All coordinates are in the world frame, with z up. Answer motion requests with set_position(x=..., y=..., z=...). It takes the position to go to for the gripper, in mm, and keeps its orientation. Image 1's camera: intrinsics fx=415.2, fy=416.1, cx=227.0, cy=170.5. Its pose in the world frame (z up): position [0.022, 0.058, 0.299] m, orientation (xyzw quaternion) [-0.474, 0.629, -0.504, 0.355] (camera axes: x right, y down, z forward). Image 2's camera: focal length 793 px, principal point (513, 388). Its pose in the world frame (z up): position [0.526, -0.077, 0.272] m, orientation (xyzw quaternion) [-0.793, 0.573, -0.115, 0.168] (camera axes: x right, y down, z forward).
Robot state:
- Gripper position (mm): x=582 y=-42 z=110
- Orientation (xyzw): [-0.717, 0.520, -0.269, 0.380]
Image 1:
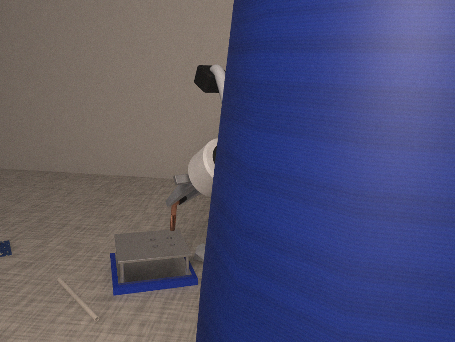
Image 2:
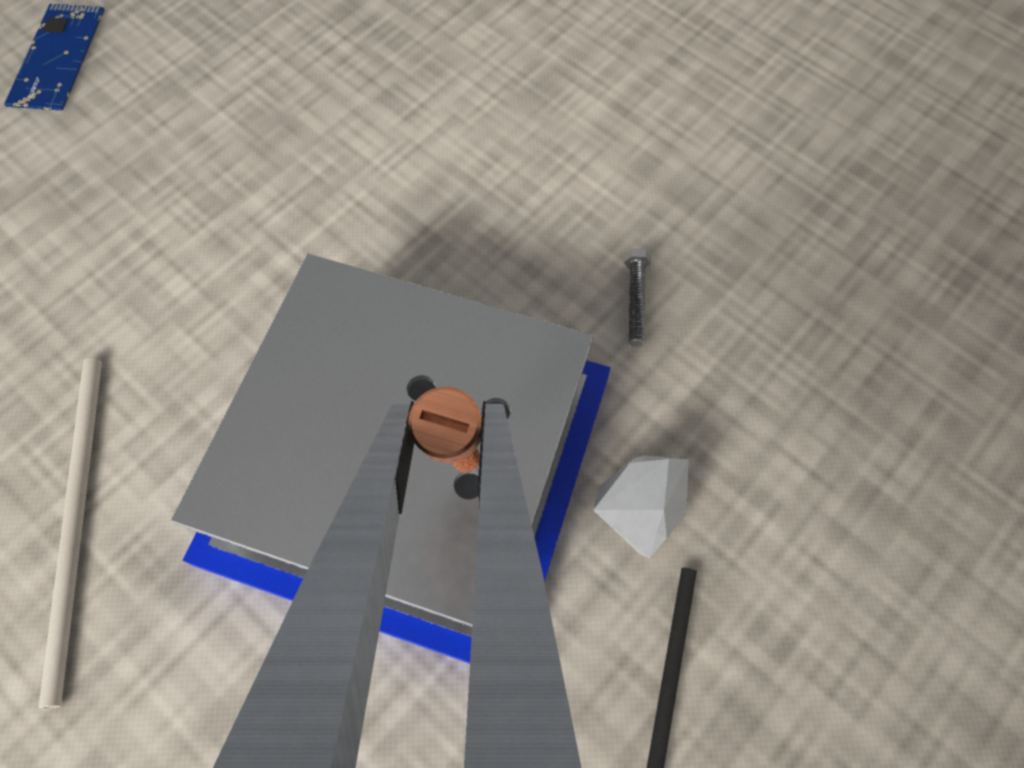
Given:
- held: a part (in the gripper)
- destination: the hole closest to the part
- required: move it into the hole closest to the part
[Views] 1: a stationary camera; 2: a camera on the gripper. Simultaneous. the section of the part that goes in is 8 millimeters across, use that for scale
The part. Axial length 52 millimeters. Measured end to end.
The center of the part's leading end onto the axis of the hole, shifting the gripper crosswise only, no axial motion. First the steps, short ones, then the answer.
Now at x=582 y=-42 z=110
Move by x=-1 y=1 z=0
x: 582 - 1 = 581
y: -42 + 1 = -41
z: 110 + 0 = 110
Final answer: set_position(x=581, y=-41, z=110)
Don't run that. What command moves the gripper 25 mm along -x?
set_position(x=557, y=-42, z=110)
